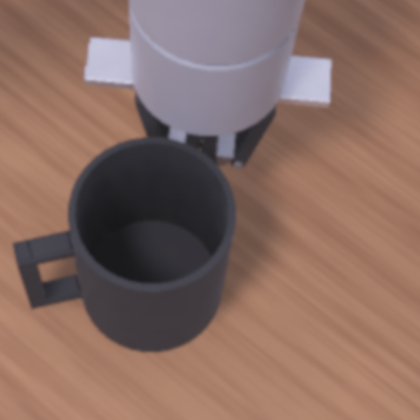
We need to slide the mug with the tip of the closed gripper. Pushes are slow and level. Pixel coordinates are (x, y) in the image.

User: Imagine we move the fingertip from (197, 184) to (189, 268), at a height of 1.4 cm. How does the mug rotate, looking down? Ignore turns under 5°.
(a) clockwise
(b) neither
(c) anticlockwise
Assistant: a
